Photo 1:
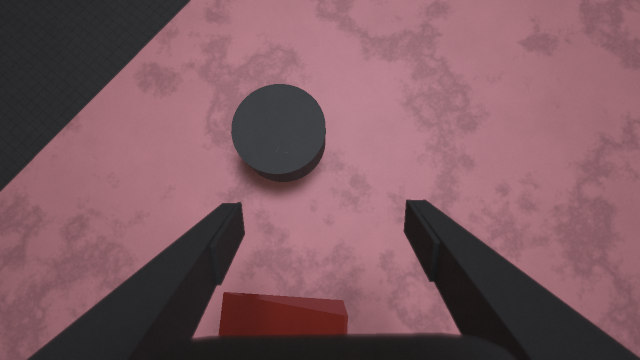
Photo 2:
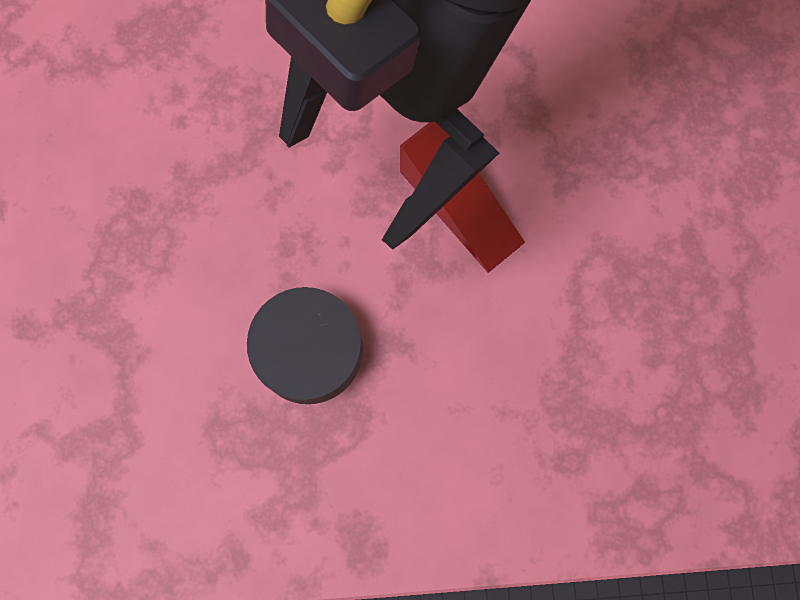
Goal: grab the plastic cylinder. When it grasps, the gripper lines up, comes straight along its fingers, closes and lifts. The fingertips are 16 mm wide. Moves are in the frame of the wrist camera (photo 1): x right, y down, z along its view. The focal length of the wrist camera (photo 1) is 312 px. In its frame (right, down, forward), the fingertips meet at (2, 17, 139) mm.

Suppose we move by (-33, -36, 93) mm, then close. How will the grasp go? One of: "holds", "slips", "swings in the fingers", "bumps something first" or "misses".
holds

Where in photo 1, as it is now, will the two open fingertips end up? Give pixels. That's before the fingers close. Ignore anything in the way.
(230, 154) and (326, 152)
